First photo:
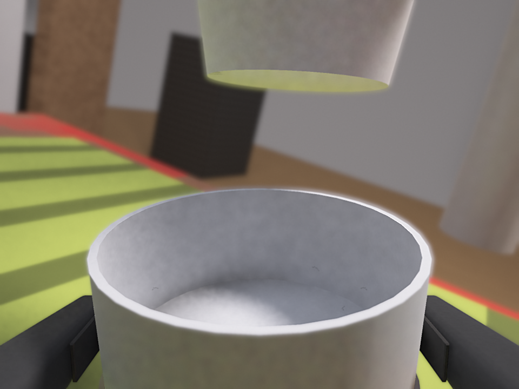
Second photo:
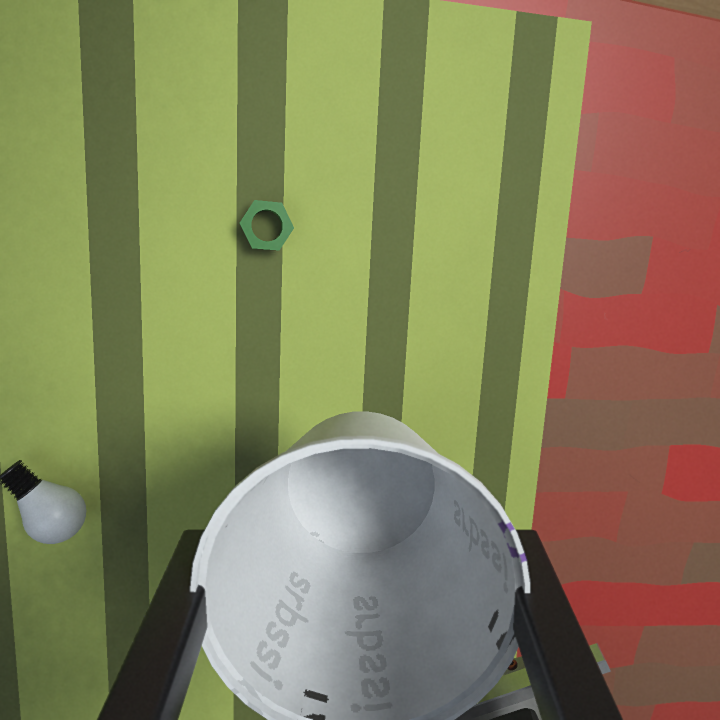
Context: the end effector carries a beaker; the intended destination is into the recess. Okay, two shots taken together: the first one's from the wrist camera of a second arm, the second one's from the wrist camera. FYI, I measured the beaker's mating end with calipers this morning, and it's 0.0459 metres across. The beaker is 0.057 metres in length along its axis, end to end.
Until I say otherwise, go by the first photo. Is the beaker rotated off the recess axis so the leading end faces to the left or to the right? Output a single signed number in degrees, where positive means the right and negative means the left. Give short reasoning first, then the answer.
Leading end at [296, 83]
10 mm back along its center line: [299, 42]
If it were straight, that would be at [297, 41]
The difference has a component of 2.3 px to the right
At about 3.98 px/mm, that's 2.3 / 3.98 = 0.6 mm
Its back end leans asin(0.6 / 10) = 3° that way, so its leading end points to the left
Answer: -3
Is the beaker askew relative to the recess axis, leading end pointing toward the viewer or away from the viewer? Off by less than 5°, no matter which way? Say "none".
toward
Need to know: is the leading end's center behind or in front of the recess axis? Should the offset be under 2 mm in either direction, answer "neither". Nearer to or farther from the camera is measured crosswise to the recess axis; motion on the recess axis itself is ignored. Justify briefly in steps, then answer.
The first photo: leading end at [296, 83], recess at [259, 234]
The second photo: leading end at [361, 484], recess at [392, 556]
Let g be the gap along the axis, d the offset away from the first photo's camera, and s the offset to the right in the first photo
s ≈ 7.0 mm
In the first photo it looks 38.8 mm out along the axis: 0.92 g + 0.39 d - 0.02 s = 38.8
In the second photo it looks -21.1 mm out along the axis: 0.64 g - 0.73 d - 0.24 s = -21.1
Solving: g = 22.6 mm, d = 46.4 mm
Answer: behind
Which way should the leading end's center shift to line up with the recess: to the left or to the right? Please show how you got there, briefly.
Leading end at [296, 83], recess at [259, 234]
Gap along the axis ≈ 22.6 mm
Pushed straight in, it lands at [294, 168]
Its miss has a component of 31.6 px to the right
Scale that way ≈ 4.52 px/mm
Offset = 31.6 / 4.52 = 7.0 mm
Answer: left
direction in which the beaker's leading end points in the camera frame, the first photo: [-0.07, 0.98, 0.16]
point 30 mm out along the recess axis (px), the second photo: [397, 620]
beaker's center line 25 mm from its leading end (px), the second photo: [360, 524]
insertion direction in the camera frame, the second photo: [0.00, -0.35, 0.94]
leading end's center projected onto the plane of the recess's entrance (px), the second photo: [361, 447]
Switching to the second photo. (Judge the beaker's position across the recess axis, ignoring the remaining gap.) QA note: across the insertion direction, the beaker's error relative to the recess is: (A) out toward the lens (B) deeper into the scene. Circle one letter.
A
